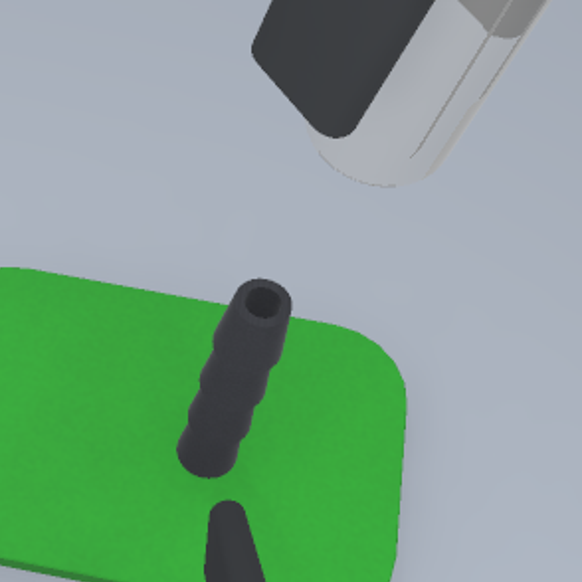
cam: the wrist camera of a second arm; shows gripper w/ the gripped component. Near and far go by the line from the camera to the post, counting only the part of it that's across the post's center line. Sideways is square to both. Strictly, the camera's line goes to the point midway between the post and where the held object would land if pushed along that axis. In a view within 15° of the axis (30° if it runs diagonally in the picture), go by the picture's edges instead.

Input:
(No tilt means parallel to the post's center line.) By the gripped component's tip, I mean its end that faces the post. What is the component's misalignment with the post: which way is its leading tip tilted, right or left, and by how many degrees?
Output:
Left, 3 degrees
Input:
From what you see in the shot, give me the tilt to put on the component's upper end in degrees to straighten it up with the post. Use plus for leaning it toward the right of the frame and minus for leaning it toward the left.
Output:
-3°
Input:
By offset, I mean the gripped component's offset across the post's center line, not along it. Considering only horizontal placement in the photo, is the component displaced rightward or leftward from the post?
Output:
It's displaced rightward.
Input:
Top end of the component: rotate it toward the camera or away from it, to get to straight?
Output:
Away
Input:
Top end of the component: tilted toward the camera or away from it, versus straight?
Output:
Toward
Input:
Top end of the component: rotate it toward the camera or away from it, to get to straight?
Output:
Away
